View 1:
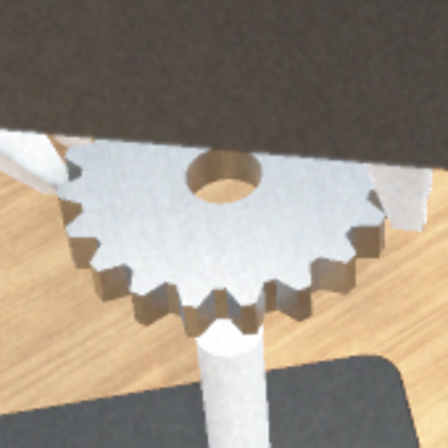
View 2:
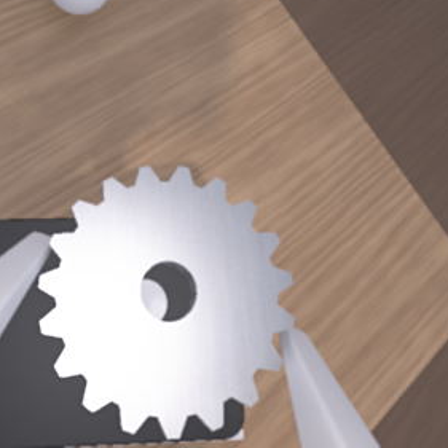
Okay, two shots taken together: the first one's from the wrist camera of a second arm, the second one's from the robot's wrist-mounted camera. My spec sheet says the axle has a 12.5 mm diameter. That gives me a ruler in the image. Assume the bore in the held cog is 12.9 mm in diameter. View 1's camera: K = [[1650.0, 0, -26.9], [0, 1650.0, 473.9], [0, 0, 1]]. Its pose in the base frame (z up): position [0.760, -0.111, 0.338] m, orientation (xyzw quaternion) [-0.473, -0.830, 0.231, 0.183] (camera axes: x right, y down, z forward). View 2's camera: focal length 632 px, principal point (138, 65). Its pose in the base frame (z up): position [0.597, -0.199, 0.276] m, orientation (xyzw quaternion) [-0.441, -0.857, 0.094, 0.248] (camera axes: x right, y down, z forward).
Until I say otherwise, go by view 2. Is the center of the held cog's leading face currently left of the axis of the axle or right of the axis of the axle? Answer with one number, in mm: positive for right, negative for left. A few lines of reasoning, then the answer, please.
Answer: Leading end at (163, 293), axle at (144, 302)
Gap along the axis ≈ 33.7 mm
Pushed straight on, it lands at (150, 301)
Its miss has a component of 5.6 px right
Scale that way ≈ 3.55 px/mm
Offset = 5.6 / 3.55 = 1.6 mm
=> 1.6
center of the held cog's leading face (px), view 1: (226, 207)
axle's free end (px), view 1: (228, 329)
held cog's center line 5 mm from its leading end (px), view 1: (224, 188)
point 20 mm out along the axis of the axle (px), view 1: (222, 261)
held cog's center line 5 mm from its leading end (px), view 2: (166, 292)
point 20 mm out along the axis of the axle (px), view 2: (151, 298)
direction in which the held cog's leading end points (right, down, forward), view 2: [-0.08, 0.39, 0.92]
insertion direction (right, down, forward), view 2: [-0.08, 0.39, 0.92]
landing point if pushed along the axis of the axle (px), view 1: (236, 326)

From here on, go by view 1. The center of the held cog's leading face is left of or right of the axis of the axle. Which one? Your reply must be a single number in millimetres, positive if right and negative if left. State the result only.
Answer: 1.5

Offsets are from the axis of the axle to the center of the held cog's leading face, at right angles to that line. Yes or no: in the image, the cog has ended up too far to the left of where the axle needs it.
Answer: No
